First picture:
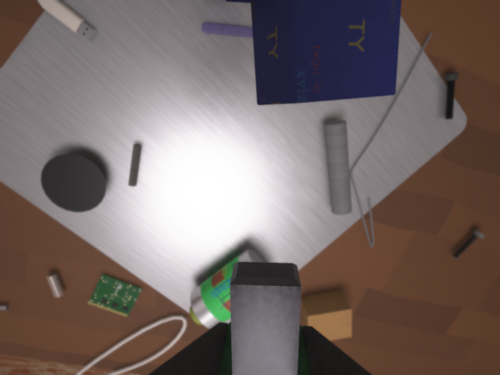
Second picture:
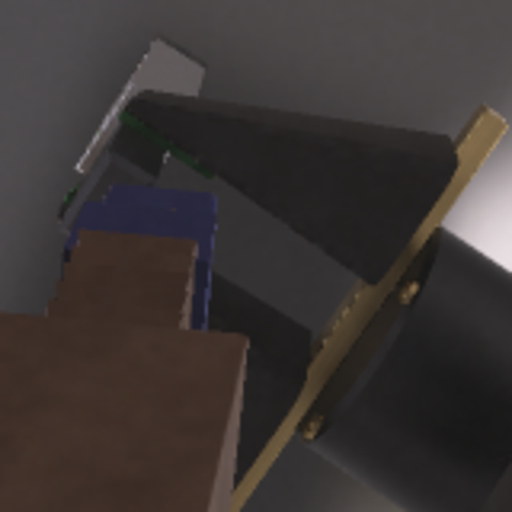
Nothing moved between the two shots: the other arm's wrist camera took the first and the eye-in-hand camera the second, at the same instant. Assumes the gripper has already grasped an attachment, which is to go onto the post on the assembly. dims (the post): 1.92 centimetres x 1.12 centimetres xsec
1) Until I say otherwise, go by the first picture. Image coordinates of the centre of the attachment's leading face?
(323, 100)
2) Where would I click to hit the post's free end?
(265, 269)
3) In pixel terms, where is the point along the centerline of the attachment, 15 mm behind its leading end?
(323, 22)
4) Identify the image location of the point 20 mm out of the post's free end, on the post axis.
(265, 203)
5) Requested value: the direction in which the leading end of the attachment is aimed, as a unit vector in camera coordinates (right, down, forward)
[0.07, 0.96, 0.28]
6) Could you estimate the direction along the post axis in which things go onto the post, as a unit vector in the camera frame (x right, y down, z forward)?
[0.01, 0.97, 0.26]
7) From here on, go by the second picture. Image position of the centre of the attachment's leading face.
(157, 262)
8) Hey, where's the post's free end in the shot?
(105, 206)
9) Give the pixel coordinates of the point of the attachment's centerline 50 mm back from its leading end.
(111, 444)
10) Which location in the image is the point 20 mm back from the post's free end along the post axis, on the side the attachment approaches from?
(90, 240)
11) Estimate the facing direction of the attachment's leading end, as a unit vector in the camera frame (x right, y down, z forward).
[0.00, -0.22, 0.98]
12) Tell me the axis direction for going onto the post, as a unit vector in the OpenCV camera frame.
[-0.02, -0.15, 0.99]
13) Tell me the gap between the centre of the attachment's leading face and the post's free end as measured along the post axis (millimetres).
46.2 mm
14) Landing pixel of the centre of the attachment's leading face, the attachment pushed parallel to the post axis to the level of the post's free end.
(178, 179)
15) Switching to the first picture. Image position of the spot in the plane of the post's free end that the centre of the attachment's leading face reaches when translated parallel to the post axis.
(312, 289)
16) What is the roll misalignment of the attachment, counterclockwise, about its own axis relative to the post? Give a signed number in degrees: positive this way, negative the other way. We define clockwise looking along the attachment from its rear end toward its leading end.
28
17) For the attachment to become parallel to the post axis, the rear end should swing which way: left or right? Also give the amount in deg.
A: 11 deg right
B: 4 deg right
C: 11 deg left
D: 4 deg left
B
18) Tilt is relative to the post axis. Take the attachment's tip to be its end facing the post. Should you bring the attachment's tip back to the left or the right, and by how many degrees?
The left, 4°
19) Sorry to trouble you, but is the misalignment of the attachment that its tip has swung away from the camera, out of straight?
Yes
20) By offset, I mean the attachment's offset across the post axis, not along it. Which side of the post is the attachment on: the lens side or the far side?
the lens side
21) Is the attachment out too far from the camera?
No
